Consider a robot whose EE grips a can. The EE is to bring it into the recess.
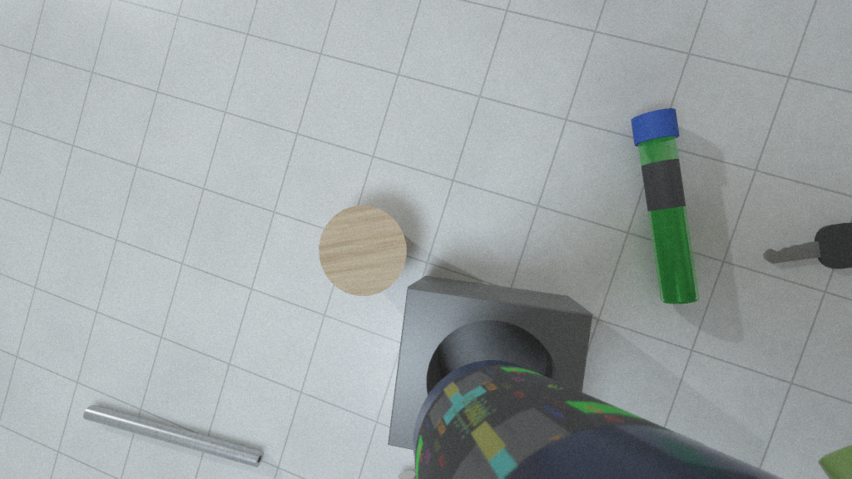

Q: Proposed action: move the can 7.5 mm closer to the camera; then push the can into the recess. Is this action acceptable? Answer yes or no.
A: No. Swing the can's back end 12.7° left and 10.2° farther from the camera, pivoting on its leading end. Then make that move, and guide it straight in.
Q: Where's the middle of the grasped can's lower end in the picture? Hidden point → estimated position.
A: (491, 441)
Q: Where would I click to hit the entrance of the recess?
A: (491, 386)
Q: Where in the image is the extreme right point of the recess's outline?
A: (559, 388)
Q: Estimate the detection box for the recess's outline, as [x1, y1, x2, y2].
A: [426, 320, 559, 451]
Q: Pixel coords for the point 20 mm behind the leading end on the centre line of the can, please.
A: (506, 460)
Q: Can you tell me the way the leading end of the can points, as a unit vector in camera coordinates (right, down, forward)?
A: [-0.07, 0.17, 0.98]
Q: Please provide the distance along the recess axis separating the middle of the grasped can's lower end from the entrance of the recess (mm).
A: 35.5
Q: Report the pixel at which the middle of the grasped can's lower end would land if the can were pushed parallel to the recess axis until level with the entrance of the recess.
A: (491, 402)
